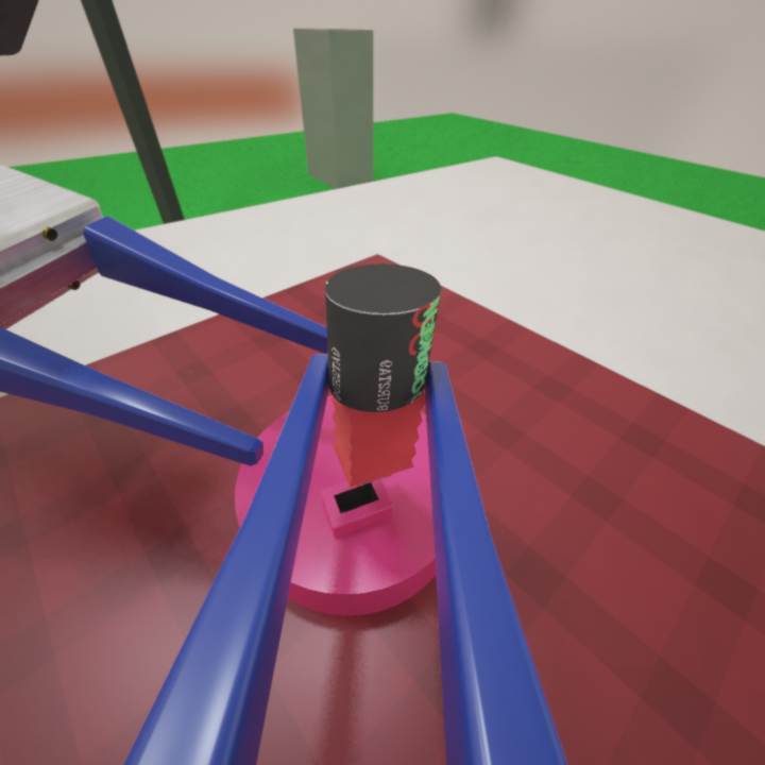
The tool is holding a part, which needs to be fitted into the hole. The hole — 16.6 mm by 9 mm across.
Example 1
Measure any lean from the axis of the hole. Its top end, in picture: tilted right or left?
right
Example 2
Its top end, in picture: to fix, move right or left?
left
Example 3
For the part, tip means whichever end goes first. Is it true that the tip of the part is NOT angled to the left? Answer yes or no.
no
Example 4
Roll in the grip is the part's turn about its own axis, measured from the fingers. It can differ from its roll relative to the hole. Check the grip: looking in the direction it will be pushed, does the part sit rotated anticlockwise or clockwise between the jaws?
It sits rotated anticlockwise between the jaws.
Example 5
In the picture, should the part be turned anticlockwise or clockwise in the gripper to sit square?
clockwise
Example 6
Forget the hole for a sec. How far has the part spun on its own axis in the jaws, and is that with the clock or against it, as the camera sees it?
25 degrees against the clock
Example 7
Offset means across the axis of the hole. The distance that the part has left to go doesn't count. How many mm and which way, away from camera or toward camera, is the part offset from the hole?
2.8 mm away from the camera.
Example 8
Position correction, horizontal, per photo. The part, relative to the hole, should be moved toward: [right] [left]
Left
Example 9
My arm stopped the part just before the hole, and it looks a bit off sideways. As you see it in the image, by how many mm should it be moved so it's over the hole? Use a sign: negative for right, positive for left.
+6.4 mm
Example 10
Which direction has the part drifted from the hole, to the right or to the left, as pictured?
It has drifted to the right.
